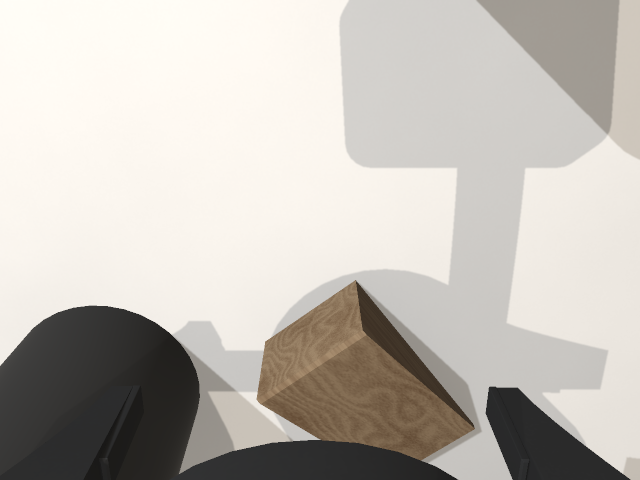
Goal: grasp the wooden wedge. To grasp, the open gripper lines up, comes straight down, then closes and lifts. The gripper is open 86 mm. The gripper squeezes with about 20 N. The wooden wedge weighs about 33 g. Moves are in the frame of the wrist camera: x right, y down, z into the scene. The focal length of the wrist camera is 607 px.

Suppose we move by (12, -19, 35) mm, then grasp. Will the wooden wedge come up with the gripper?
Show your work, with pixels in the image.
Open fingertips: (216, 306) and (495, 307)
Their height above the table: 19 mm
Way in: clear.
The fingers overlap it by 15 mm from their tips.
They only catch its edge, so the first finger pushes it aside.
Answer: No

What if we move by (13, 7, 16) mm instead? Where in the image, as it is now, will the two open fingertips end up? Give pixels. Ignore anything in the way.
(209, 407) and (518, 408)
